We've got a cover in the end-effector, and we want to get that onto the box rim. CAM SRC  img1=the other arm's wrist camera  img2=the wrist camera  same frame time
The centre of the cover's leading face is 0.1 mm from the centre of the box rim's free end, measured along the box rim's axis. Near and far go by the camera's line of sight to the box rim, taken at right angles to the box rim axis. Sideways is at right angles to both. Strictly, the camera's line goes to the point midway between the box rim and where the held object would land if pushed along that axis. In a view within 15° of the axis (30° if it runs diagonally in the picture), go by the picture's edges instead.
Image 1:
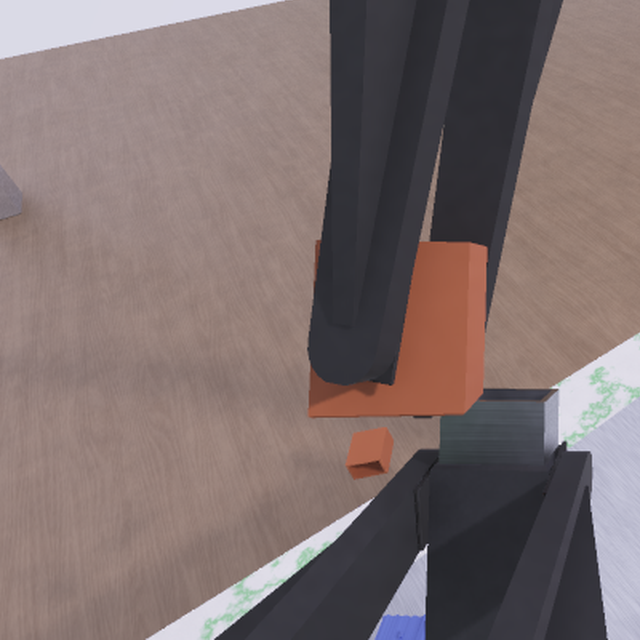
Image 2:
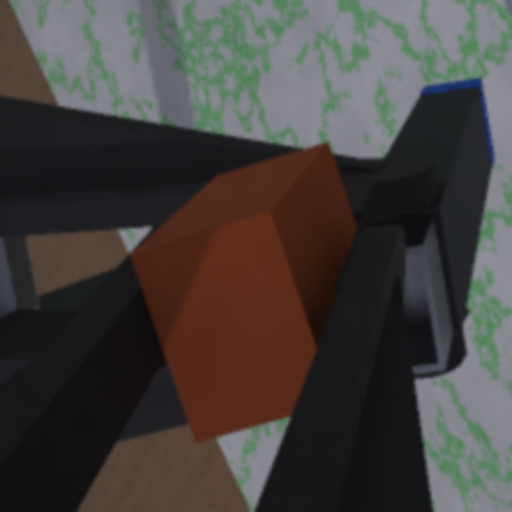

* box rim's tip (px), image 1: (503, 394)
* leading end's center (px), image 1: (403, 405)
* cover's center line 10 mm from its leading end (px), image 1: (406, 341)
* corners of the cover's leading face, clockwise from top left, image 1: (307, 418), (350, 396), (483, 394), (464, 415)
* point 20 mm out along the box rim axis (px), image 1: (506, 278)
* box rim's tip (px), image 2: (392, 313)
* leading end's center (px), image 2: (298, 233)
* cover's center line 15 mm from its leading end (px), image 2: (263, 284)
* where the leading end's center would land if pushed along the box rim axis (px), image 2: (298, 233)
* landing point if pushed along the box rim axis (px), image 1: (403, 406)

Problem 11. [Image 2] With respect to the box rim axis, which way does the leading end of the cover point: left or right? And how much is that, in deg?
0 deg

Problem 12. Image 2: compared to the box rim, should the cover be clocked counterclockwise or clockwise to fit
clockwise

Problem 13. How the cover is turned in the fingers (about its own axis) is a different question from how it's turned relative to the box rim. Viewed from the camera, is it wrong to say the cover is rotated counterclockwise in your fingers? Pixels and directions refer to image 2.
No

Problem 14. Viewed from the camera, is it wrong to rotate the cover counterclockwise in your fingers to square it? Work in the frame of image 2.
Yes

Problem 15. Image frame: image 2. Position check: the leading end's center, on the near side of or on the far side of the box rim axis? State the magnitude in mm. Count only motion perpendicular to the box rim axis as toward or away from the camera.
near side, 3.9 mm

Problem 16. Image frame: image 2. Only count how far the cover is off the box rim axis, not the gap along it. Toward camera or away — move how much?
3.9 mm away from the camera.

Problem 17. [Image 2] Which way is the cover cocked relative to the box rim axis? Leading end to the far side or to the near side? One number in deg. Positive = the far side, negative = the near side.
0

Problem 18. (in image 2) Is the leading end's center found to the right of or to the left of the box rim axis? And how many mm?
left, 16.0 mm
